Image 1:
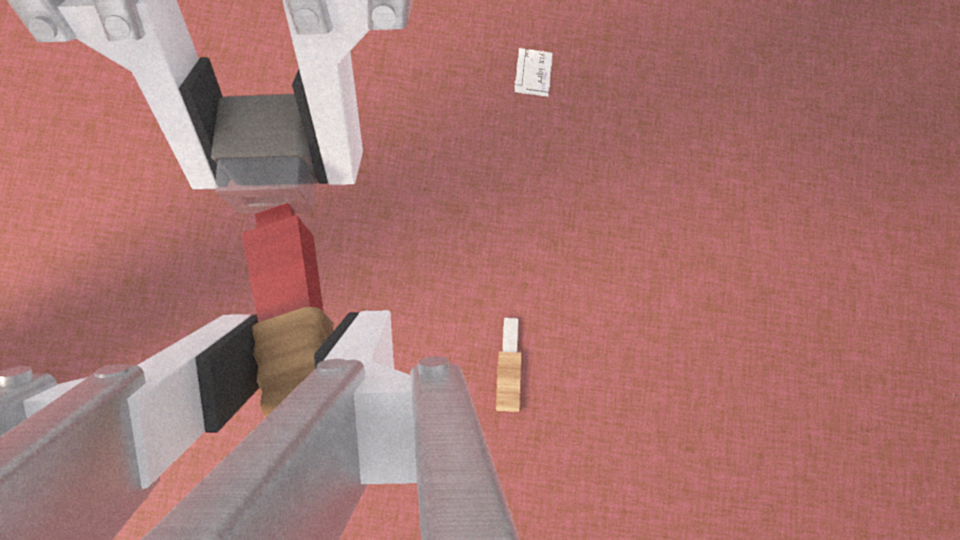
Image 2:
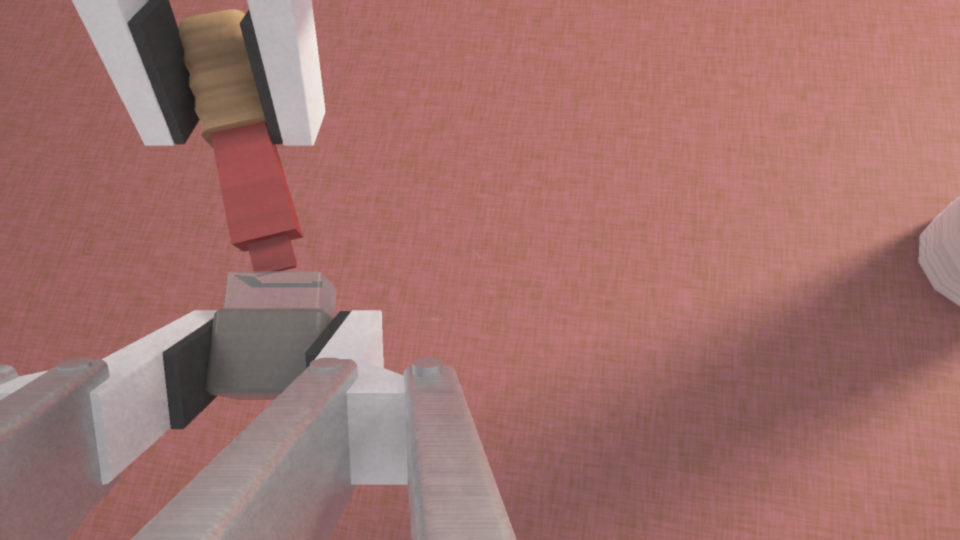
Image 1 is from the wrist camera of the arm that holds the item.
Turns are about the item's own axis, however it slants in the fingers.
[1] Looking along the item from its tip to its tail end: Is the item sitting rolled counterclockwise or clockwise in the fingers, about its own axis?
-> Clockwise
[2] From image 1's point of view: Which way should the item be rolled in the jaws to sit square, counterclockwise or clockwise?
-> Clockwise
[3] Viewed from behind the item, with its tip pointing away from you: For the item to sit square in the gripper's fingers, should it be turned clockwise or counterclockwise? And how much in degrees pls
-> Clockwise, 7°
